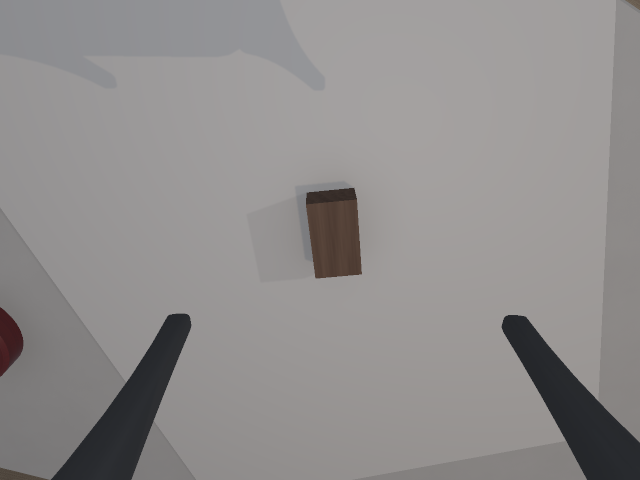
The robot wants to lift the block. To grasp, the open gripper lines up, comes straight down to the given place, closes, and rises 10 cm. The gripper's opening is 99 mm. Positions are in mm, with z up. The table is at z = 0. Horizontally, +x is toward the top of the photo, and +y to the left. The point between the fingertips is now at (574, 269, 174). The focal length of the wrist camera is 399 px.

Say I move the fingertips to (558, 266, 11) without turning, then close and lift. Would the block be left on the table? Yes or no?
Yes
